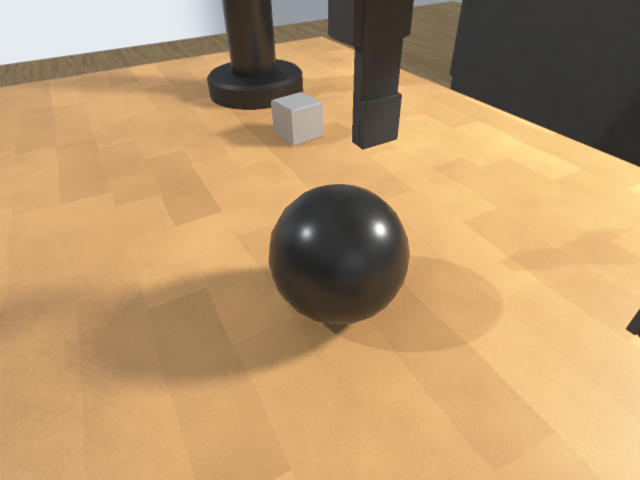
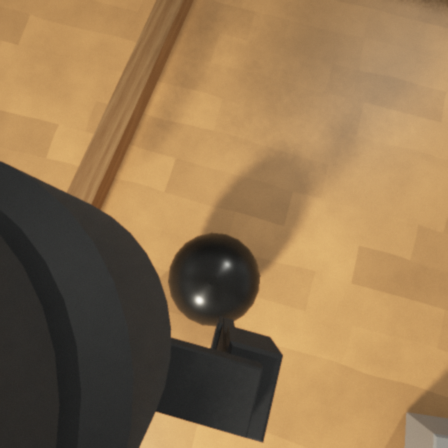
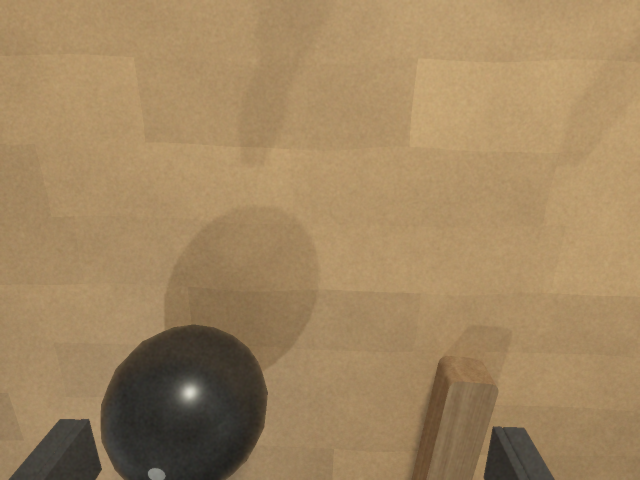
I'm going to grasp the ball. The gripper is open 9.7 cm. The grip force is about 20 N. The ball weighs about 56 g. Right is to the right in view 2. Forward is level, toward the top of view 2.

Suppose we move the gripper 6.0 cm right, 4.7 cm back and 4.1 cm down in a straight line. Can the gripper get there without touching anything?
Yes.
